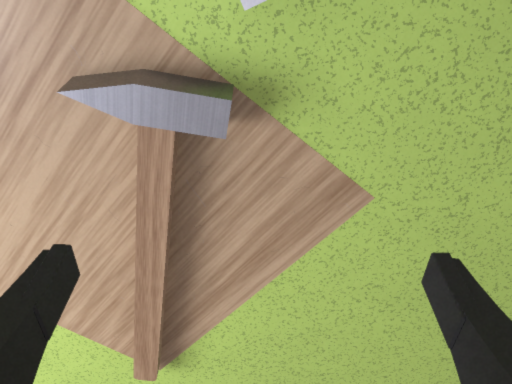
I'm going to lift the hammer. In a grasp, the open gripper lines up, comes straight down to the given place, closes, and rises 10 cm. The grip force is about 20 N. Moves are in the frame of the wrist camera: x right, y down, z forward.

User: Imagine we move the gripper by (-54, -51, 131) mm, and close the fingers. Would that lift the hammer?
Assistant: Yes.

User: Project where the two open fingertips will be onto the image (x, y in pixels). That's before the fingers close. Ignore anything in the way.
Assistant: (79, 134) and (239, 138)

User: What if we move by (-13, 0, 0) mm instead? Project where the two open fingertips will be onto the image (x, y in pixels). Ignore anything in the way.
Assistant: (25, 259) and (374, 267)

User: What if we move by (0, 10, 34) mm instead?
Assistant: (118, 273) and (386, 278)
